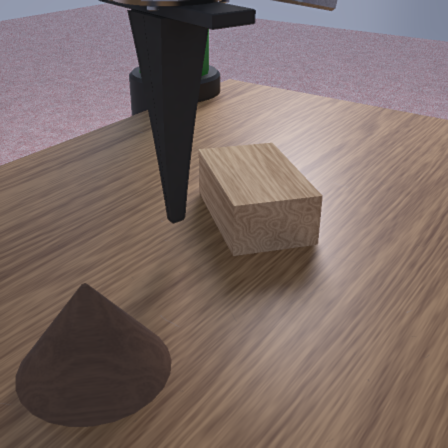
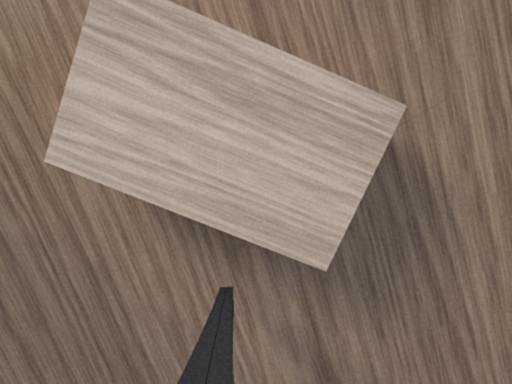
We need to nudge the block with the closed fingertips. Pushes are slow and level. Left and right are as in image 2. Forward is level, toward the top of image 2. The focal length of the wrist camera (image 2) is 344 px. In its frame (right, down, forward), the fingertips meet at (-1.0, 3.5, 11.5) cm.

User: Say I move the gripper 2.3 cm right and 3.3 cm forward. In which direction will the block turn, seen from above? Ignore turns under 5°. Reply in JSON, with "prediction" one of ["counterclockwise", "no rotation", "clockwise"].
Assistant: {"prediction": "counterclockwise"}

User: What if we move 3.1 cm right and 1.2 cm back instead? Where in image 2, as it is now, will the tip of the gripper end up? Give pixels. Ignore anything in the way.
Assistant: (319, 328)

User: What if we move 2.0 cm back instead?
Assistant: (228, 348)

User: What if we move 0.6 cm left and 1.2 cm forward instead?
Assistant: (207, 262)
